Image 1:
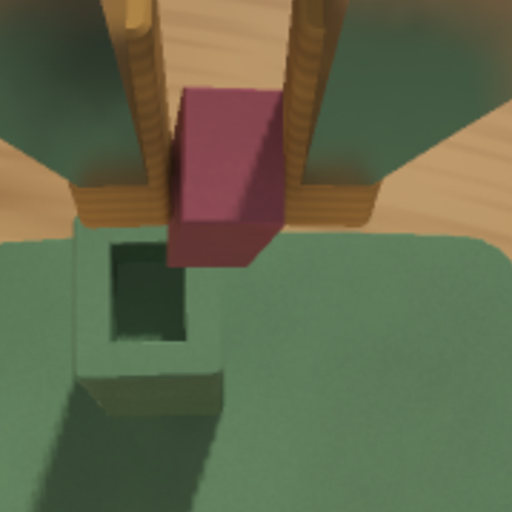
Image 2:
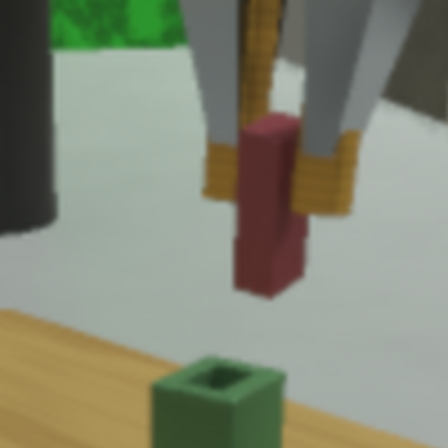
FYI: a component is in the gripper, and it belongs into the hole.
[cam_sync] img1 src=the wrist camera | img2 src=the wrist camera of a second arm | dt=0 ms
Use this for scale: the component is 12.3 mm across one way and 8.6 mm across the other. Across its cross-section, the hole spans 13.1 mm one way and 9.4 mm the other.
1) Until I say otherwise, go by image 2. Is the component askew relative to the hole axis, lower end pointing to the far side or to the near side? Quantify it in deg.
Far side, 10 deg
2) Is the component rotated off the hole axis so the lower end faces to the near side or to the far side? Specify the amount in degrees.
Far side, 10 deg
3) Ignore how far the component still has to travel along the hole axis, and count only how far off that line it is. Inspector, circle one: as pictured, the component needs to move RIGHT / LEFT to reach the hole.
Left
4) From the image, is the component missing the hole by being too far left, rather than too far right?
No
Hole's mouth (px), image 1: (147, 291)
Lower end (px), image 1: (207, 213)
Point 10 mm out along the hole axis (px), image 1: (140, 271)
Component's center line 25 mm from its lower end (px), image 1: (230, 163)
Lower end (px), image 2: (268, 283)
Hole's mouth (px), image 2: (218, 377)
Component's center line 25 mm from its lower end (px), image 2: (276, 144)
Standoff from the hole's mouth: 17.9 mm
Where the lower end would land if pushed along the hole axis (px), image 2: (264, 378)
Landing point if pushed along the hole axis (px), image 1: (209, 257)
